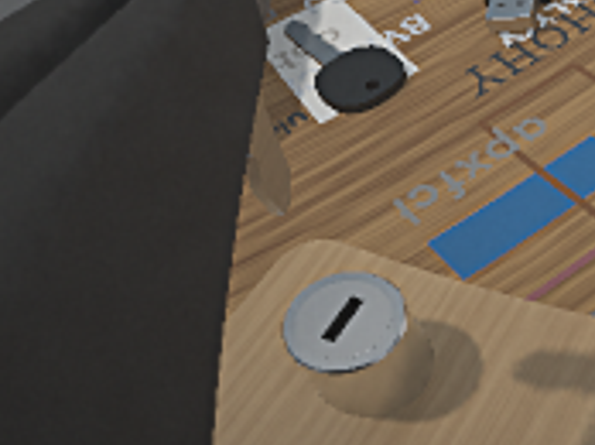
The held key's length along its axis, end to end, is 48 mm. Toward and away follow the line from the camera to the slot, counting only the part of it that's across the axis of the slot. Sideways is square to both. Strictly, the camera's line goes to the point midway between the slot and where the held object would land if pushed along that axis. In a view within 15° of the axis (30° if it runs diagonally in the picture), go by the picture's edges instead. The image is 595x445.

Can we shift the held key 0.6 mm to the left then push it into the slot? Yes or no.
No. Tilt the held key's back end 3.1 degrees to the left and 6.0 degrees further from the camera, pivoting on its tip. Roll it 17.6 degrees clockwise, as seen from its back end. Then make that move, and push it straight in.
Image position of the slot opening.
(342, 319)
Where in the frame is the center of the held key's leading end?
(280, 208)
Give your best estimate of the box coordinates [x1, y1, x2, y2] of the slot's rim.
[320, 295, 364, 343]
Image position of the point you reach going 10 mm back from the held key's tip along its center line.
(255, 151)
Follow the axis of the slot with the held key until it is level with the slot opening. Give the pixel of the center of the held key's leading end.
(345, 315)
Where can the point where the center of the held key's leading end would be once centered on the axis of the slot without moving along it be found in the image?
(278, 211)
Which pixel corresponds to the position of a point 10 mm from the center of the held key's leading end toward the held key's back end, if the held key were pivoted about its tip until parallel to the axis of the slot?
(248, 148)
